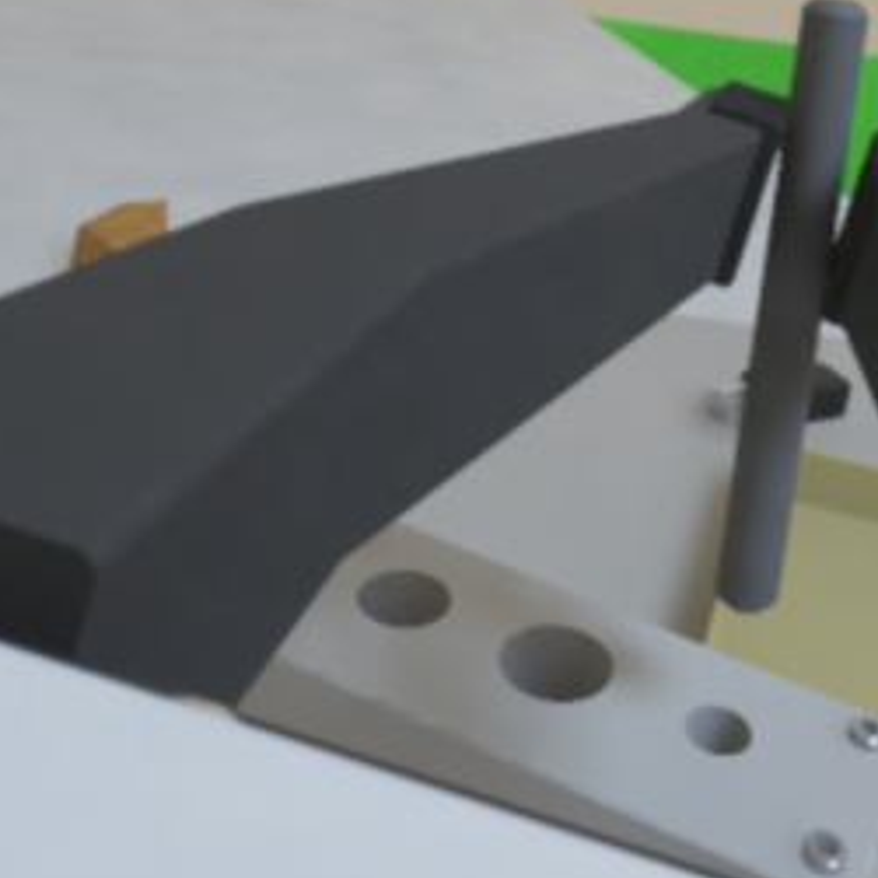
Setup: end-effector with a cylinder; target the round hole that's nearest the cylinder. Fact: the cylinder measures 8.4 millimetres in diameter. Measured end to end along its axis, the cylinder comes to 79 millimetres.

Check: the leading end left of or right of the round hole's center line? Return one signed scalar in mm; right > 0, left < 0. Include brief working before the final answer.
Leading end at (745, 600), round hole at (718, 730)
Gap along the axis ≈ 18.2 mm
Pushed straight in, it lands at (713, 729)
Its miss has a component of 5.4 px left
Scale that way ≈ 7.71 px/mm
Offset = 5.4 / 7.71 = 0.7 mm
Answer: -0.7
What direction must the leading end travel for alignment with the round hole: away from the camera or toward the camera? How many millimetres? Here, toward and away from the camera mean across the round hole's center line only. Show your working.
Leading end at (745, 600), round hole at (718, 730)
Gap along the axis ≈ 18.2 mm
Pushed straight in, it lands at (713, 729)
Its miss has a component of 0.4 px toward the camera
Scale that way ≈ 5.33 px/mm
Offset = 0.4 / 5.33 = 0.1 mm
Answer: 0.1 mm away
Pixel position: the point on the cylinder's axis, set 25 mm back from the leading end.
(773, 416)
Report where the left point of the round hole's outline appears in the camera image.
(684, 720)
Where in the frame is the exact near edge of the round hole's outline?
(712, 754)
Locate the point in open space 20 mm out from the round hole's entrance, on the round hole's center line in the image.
(754, 589)
